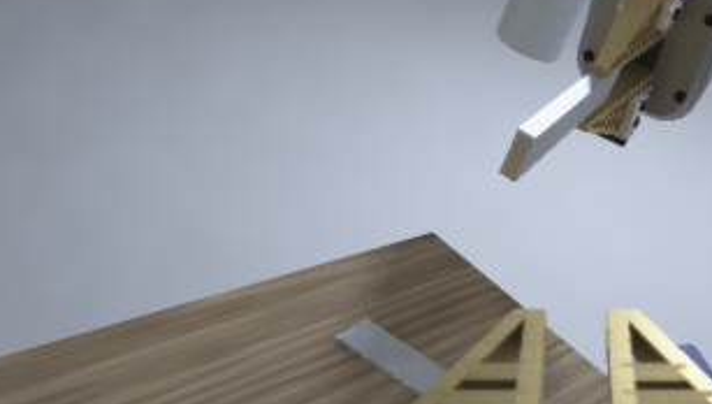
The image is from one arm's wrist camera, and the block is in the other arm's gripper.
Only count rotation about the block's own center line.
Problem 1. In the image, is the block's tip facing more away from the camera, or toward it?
toward
